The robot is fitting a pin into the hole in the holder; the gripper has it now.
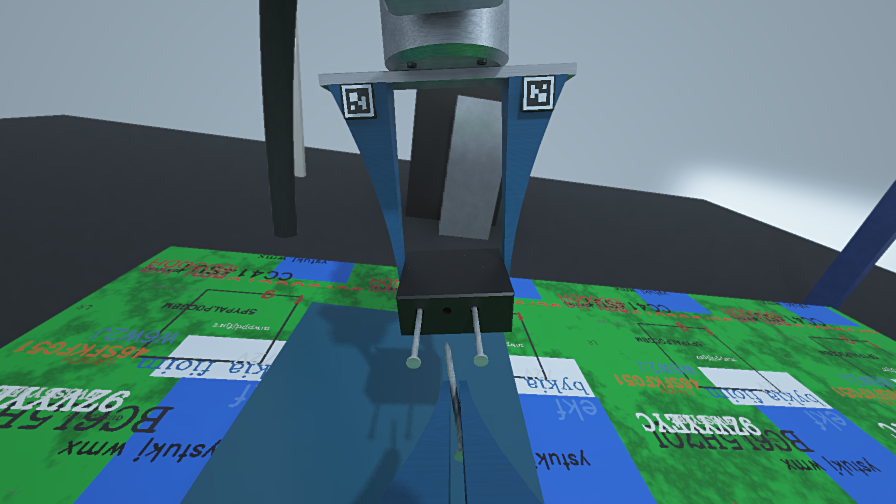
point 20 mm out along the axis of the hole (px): (447, 336)
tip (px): (446, 342)
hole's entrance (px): (447, 311)

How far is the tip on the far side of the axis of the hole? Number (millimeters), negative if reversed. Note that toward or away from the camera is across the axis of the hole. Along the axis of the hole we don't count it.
6

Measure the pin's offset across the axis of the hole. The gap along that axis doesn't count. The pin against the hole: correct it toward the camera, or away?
toward the camera

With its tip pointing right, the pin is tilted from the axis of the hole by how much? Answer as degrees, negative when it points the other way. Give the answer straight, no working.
-6.1

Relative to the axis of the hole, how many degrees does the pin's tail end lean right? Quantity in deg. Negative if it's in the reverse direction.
6.1
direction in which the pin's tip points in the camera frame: [-0.11, -0.44, 0.89]
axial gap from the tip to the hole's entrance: 18 mm
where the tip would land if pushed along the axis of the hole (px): (446, 319)
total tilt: 6.1 degrees
